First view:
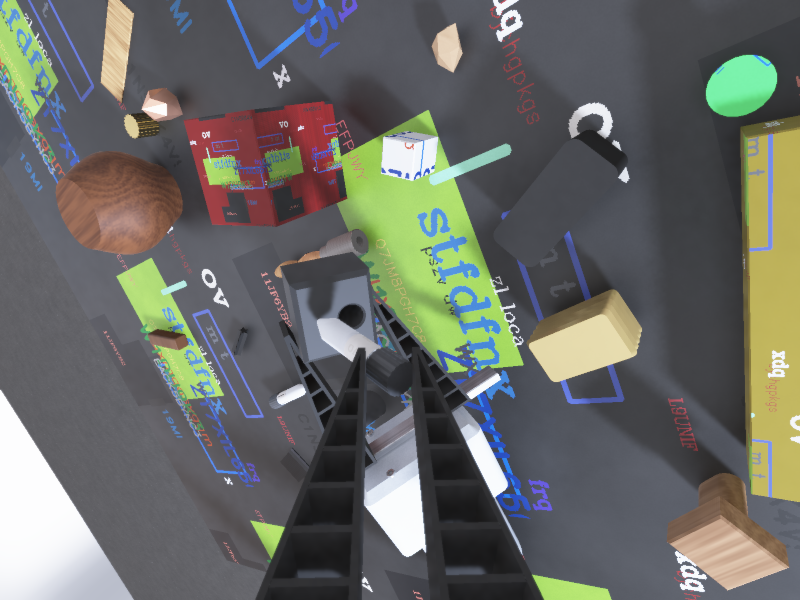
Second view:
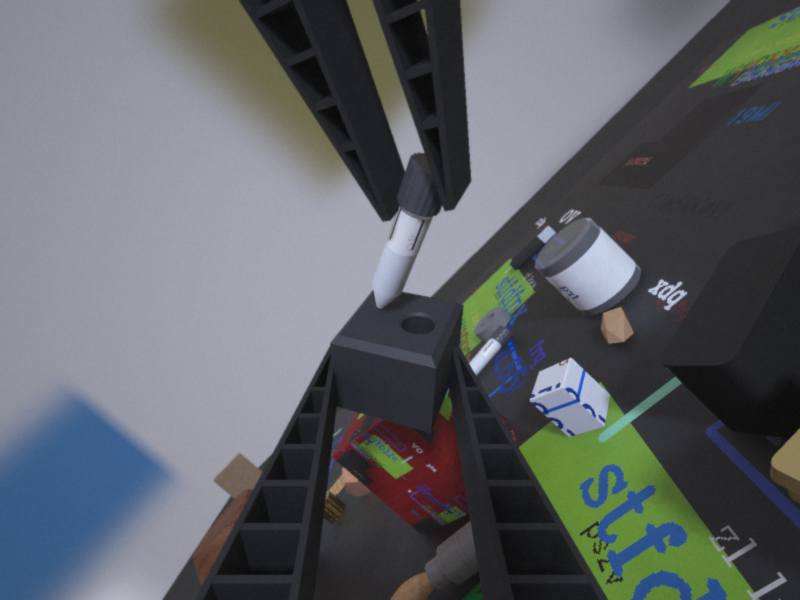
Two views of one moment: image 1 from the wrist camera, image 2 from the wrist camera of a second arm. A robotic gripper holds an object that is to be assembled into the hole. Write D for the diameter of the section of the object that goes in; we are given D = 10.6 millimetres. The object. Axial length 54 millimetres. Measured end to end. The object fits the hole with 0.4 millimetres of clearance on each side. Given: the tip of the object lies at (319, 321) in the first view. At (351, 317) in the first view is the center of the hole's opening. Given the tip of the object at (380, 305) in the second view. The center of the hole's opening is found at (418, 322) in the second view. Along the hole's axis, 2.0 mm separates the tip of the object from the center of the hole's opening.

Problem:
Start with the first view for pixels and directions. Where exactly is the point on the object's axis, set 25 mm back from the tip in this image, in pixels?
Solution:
(352, 345)
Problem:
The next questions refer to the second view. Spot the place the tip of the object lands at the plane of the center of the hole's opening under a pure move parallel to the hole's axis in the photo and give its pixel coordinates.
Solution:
(380, 310)
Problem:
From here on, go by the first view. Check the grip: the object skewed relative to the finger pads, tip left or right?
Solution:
left
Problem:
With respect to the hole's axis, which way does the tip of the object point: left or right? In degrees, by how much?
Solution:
18.9° left
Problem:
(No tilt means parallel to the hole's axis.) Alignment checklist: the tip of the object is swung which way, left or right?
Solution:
left
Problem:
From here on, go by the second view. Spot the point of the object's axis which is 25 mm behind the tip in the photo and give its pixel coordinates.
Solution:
(401, 249)
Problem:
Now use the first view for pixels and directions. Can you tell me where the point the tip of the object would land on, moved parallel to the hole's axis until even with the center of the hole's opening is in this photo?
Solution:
(318, 319)
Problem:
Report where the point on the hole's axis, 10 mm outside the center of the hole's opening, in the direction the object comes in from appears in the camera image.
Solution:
(358, 325)
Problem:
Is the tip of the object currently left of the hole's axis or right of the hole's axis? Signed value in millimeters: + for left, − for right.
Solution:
15
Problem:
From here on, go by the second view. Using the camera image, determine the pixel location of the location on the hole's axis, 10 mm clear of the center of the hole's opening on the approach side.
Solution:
(419, 297)
